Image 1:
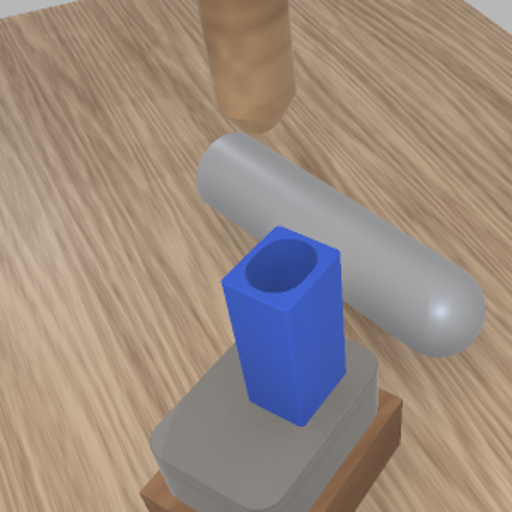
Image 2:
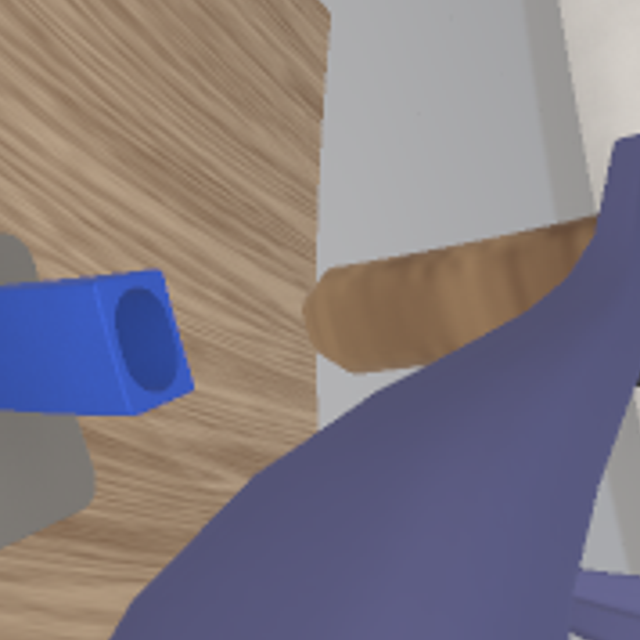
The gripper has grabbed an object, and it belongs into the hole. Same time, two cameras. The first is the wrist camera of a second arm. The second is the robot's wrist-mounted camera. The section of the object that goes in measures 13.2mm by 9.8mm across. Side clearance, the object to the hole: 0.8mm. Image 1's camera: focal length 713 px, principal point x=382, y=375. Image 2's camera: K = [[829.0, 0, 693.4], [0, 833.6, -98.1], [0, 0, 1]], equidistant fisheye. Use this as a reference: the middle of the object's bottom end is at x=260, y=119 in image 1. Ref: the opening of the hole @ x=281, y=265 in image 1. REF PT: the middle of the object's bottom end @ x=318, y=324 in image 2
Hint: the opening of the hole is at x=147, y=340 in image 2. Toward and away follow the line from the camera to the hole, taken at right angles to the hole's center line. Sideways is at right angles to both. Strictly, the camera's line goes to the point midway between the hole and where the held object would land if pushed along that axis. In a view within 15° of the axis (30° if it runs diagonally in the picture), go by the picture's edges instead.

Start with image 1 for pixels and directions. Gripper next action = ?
It's lined up and straight, so slide it straight in.
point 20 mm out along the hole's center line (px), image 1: x=269, y=174
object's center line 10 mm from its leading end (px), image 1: x=251, y=55
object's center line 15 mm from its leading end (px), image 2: x=426, y=308
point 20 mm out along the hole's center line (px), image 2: x=256, y=331
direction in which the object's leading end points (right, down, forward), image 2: [-0.96, 0.28, 0.01]
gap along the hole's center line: 3.00 cm
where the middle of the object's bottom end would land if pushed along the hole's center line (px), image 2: x=145, y=340
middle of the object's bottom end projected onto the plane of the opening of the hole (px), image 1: x=280, y=264
